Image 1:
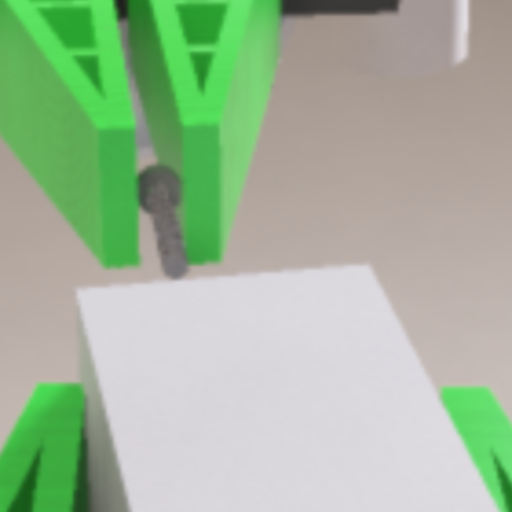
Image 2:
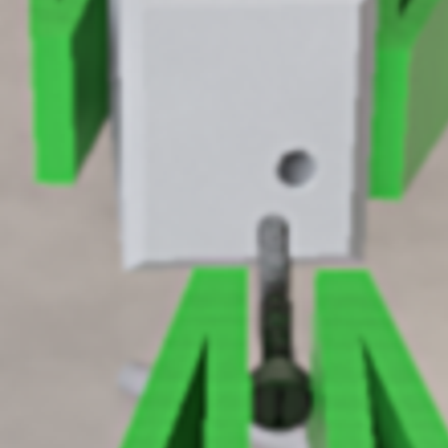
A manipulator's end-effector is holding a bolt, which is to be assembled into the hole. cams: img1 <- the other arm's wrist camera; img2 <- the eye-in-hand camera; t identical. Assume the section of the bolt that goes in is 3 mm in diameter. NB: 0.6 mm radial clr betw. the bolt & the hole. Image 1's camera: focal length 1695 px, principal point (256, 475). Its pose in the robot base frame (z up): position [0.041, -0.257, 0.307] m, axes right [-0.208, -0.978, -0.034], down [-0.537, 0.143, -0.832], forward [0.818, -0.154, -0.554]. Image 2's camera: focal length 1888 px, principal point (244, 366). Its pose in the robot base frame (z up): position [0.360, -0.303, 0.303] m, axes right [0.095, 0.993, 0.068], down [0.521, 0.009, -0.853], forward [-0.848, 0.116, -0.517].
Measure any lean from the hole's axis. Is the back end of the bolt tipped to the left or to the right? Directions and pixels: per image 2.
left
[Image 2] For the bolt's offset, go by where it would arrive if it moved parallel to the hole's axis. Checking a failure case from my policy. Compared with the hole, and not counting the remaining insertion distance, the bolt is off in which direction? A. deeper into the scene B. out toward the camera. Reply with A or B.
B
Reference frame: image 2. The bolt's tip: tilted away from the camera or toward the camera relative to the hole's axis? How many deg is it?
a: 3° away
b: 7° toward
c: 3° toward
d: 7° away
b
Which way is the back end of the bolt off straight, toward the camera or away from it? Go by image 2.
Away from the camera, by 7°.
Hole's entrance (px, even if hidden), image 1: (164, 453)
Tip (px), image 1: (175, 267)
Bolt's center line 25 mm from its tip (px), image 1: (158, 192)
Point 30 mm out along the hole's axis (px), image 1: (118, 295)
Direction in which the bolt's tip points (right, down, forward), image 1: [0.12, 0.46, -0.88]
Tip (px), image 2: (272, 226)
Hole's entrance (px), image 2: (297, 170)
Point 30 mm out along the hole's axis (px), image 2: (337, 291)
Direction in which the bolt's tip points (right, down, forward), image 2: [-0.01, -0.60, 0.80]
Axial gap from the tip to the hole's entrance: 26 mm
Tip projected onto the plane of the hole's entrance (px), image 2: (244, 126)
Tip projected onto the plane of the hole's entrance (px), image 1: (222, 404)
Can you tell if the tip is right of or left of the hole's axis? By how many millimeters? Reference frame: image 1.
Right, 7 mm
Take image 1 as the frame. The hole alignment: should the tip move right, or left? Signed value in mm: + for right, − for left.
-7
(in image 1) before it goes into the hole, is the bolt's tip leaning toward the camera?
yes
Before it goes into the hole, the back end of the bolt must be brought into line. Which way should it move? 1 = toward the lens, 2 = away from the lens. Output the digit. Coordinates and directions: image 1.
1
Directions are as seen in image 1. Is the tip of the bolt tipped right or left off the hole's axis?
Left
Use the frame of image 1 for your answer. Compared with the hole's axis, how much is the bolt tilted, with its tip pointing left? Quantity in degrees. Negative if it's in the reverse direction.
3
